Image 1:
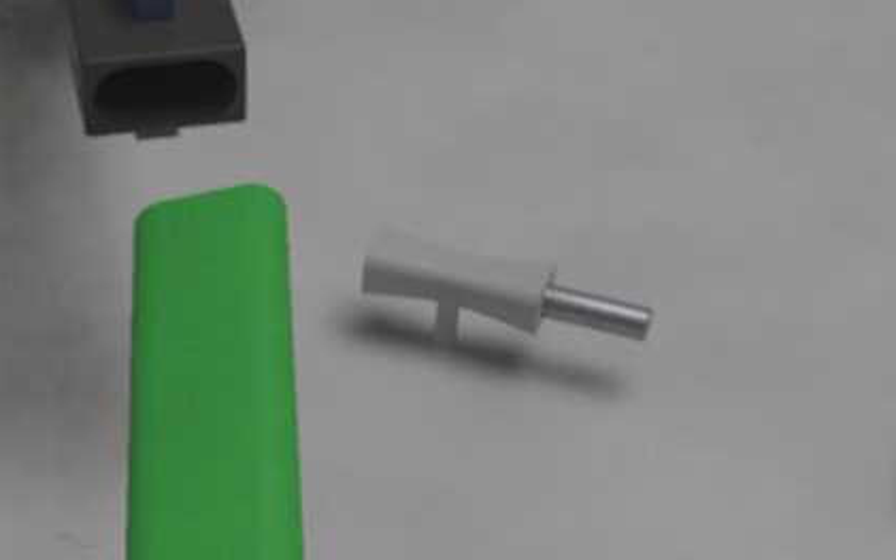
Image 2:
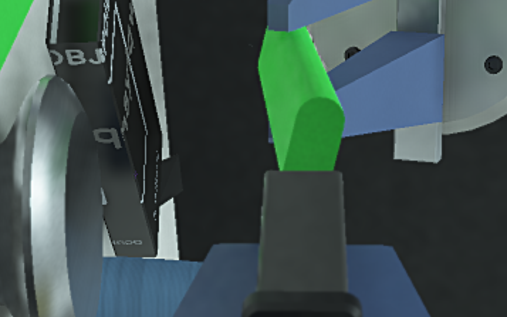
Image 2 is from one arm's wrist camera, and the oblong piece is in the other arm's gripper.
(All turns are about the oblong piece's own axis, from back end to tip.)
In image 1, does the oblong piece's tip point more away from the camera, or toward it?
Away
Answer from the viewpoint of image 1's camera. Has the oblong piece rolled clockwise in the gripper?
No
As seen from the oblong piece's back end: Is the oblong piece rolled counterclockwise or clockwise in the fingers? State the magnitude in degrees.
14° counterclockwise
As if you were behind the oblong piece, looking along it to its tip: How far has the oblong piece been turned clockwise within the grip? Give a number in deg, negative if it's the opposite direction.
-14
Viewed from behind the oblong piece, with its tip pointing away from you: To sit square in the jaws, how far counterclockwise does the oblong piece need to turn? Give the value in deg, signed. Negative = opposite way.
-14
